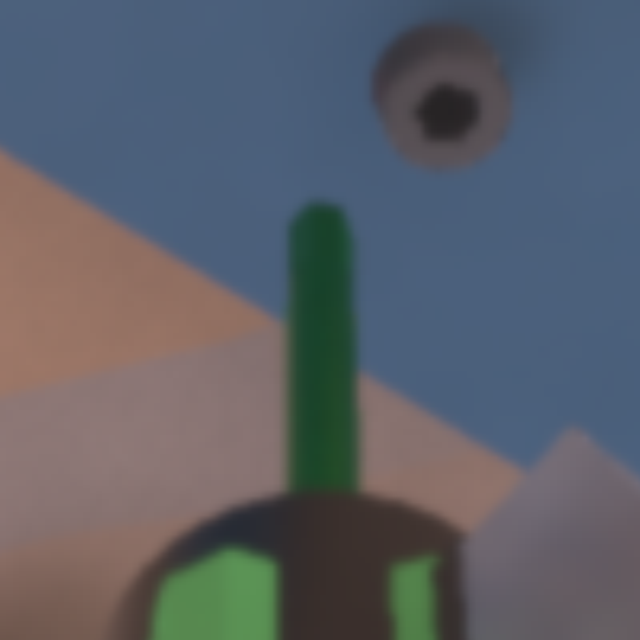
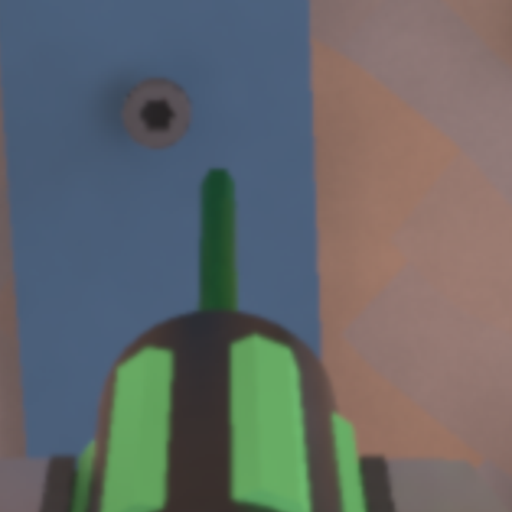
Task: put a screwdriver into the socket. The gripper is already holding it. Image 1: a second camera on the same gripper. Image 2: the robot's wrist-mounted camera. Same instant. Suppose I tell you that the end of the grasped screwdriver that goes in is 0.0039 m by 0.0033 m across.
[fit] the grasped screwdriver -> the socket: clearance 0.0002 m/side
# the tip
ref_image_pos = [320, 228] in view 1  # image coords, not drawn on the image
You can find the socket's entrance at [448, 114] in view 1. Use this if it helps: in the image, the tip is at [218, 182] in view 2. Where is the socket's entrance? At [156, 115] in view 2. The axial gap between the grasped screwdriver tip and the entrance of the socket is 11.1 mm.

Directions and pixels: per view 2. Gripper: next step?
Tilt the screwdriver's rear end 11 degrees up in the image, pivoting on its tip. Turn it 3 degrees counterclockwise, as seen from its rear end. Shift the screwdriver 7 mm left and 6 mm up in the image. Then guide it straight in.
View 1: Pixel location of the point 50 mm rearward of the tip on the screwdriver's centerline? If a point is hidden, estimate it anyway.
[324, 599]
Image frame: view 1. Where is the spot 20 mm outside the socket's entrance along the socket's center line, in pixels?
[509, 265]
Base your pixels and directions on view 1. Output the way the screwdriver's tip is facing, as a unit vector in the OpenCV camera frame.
[0.00, -0.39, 0.92]
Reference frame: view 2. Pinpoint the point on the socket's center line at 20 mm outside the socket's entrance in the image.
[152, 137]
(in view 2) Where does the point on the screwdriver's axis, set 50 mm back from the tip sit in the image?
[217, 366]
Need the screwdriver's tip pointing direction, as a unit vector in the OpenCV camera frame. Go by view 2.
[0.00, -0.39, 0.92]
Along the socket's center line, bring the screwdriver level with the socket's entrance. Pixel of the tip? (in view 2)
[217, 167]
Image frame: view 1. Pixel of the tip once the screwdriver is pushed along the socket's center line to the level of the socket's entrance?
[294, 145]
